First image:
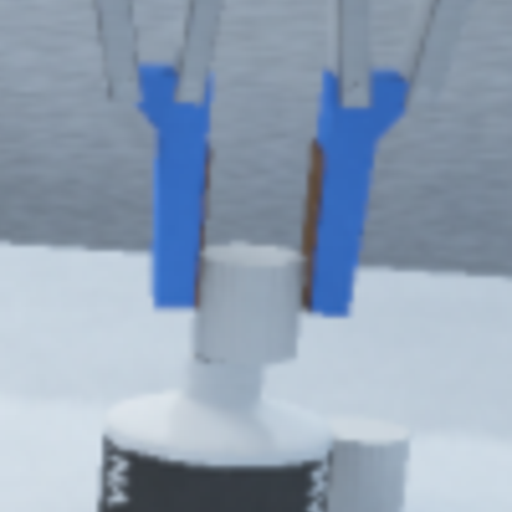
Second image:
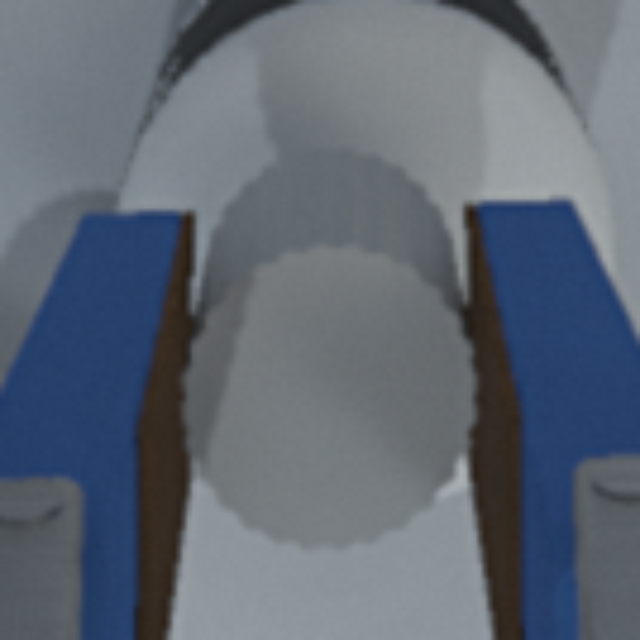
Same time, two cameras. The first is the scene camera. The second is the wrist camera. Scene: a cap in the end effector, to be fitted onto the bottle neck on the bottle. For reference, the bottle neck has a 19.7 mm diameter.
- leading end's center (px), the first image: (243, 352)
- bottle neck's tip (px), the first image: (224, 353)
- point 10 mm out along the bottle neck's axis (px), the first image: (228, 314)
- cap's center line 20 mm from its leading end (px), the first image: (250, 273)
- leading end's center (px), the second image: (330, 277)
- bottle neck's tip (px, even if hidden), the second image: (369, 330)
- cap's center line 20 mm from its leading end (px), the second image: (330, 371)
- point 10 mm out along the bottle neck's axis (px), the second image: (371, 379)
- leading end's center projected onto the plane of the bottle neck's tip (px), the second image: (330, 268)
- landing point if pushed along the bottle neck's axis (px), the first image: (242, 360)
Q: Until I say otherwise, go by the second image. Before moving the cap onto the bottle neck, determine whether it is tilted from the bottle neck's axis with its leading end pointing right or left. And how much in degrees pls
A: right, 0.1 degrees
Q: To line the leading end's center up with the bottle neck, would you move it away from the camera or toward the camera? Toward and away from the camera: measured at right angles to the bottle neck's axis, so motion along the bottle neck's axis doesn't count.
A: away
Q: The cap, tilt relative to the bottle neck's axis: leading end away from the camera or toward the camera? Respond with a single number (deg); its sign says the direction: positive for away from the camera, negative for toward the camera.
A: 0.9
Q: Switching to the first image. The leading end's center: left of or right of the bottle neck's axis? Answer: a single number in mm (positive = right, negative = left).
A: 4
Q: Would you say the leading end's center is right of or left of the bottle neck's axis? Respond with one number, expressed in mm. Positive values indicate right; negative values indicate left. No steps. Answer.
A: 4
